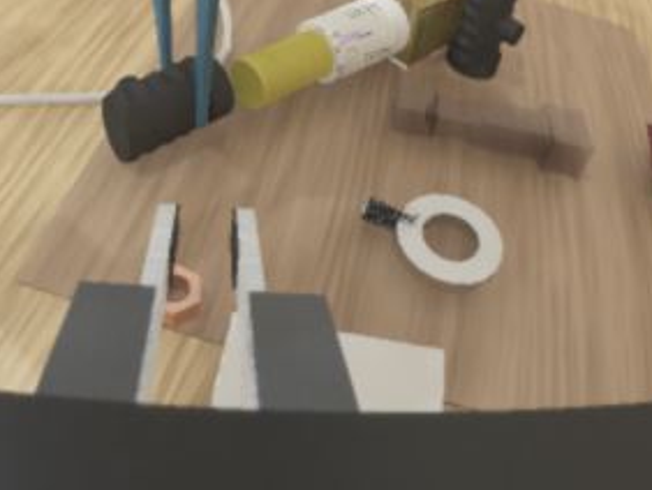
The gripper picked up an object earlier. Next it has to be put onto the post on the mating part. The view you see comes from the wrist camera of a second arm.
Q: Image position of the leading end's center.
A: [213, 84]

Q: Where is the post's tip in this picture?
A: [247, 84]

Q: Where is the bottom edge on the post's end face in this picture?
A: [258, 109]

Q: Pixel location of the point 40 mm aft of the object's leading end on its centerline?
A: [125, 125]

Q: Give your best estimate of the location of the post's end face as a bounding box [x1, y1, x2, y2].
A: [230, 59, 265, 109]

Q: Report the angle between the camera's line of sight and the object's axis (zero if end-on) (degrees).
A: 61°

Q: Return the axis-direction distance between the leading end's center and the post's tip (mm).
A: 10 mm

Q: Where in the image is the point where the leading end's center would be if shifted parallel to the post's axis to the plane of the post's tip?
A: [234, 74]

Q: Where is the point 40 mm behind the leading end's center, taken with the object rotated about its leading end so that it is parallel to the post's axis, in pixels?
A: [125, 125]

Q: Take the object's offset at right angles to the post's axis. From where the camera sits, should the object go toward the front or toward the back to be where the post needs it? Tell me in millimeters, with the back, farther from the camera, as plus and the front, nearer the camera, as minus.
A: -5 mm

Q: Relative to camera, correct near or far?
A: Near

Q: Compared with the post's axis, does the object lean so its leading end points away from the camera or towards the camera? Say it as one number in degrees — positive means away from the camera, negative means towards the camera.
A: 0
